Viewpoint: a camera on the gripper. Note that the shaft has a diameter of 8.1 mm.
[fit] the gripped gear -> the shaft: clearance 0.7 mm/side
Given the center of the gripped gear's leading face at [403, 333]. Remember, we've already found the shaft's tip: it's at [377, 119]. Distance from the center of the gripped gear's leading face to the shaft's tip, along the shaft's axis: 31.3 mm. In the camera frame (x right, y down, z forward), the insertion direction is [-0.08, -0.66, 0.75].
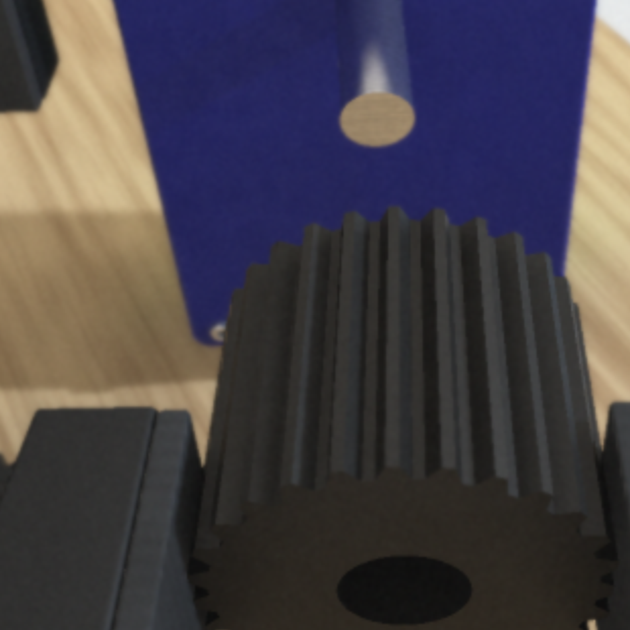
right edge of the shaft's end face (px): [414, 116]
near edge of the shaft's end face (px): [375, 92]
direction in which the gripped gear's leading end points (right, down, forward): [-0.01, -0.61, 0.79]

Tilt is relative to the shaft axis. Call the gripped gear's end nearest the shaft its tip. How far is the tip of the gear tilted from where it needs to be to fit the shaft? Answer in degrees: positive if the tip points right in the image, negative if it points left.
+3.8°

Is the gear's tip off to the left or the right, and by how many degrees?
The right, 3.8°
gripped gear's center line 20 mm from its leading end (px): [404, 550]

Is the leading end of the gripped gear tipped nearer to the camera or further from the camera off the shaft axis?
further

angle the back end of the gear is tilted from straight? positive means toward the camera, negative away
+3.9°
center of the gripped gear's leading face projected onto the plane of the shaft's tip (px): [382, 92]

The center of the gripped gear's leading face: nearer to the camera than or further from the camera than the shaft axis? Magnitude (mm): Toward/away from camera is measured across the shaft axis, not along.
nearer, 4.0 mm

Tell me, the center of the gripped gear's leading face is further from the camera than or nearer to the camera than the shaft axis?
nearer
